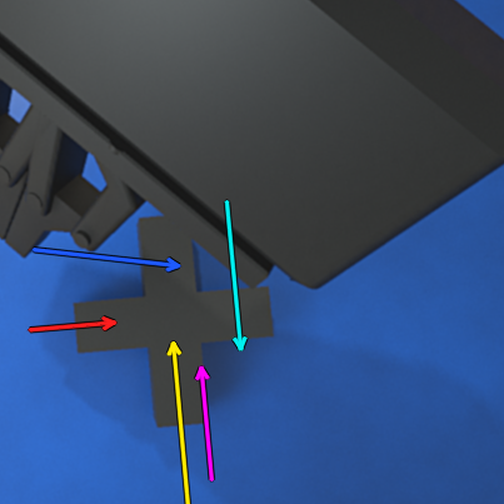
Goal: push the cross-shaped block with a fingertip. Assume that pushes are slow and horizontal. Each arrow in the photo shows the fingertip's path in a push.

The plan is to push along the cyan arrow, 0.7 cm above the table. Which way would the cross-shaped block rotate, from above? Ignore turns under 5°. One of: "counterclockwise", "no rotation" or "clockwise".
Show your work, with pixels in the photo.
The push goes from [226, 201] to [240, 348].
In the photo, it goes mostly down.
The center of mass is at [170, 319].
The push's line passes right of the center of mass.
Pushing down, right of the center of mass, turns it clockwise.
Answer: clockwise
